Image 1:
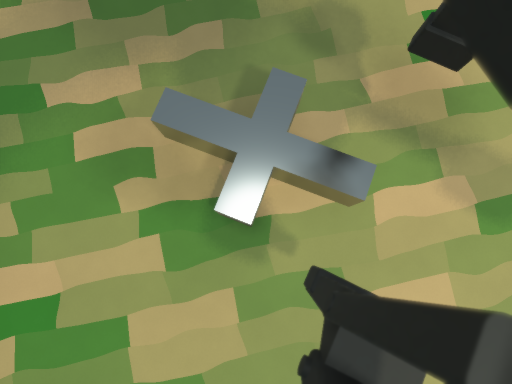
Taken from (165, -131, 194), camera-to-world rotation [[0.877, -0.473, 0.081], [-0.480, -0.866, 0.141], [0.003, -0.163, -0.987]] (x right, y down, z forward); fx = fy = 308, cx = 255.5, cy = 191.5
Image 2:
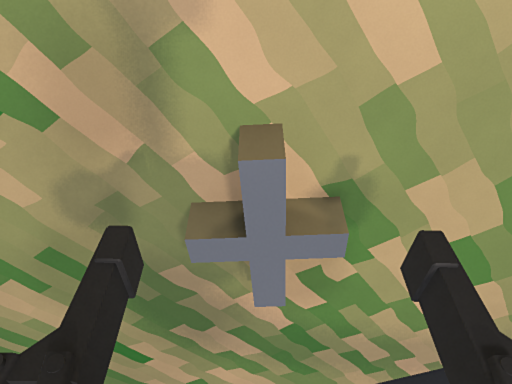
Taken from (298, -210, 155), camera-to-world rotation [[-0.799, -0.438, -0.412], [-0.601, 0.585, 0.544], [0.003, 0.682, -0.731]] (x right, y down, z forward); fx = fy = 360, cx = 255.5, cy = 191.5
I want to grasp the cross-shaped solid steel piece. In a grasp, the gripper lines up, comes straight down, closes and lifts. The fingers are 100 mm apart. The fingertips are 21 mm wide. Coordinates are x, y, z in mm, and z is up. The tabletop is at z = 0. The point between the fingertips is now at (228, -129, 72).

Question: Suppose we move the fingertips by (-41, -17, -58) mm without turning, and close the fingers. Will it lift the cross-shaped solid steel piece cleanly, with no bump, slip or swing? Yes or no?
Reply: No
